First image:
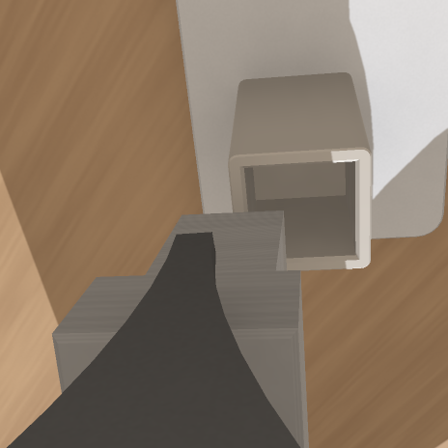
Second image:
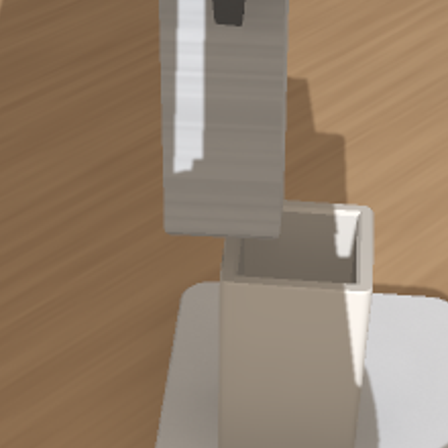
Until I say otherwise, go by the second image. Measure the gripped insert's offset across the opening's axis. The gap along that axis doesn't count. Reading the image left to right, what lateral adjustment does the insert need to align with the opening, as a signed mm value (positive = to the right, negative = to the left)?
+15.9 mm
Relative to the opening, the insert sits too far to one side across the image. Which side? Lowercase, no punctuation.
left
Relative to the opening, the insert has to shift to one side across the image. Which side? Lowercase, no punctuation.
right
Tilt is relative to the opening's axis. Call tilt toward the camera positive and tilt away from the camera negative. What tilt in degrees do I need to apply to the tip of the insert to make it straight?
-13.8°
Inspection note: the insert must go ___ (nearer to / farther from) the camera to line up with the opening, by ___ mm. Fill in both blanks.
Farther from, 5.3 mm
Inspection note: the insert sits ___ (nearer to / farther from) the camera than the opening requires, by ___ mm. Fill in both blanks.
Nearer to, 5.3 mm
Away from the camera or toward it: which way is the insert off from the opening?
toward
